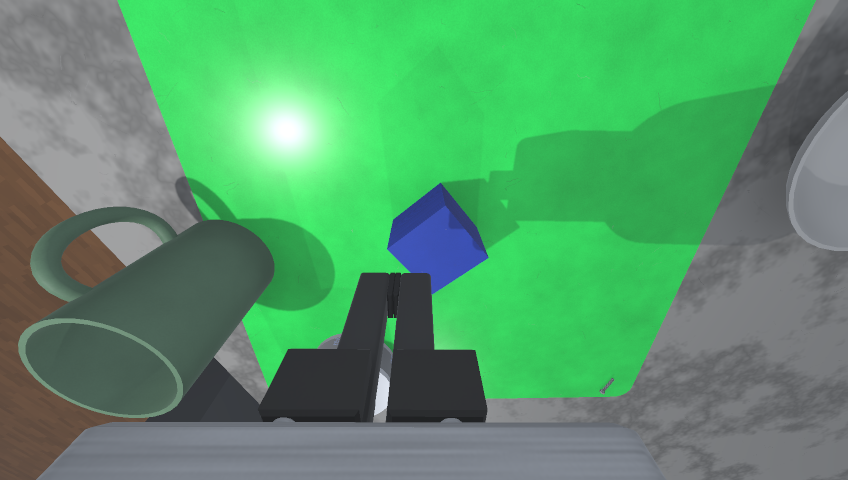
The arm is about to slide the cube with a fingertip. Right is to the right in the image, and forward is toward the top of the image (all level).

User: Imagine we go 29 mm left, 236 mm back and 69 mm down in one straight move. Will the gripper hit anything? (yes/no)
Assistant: no
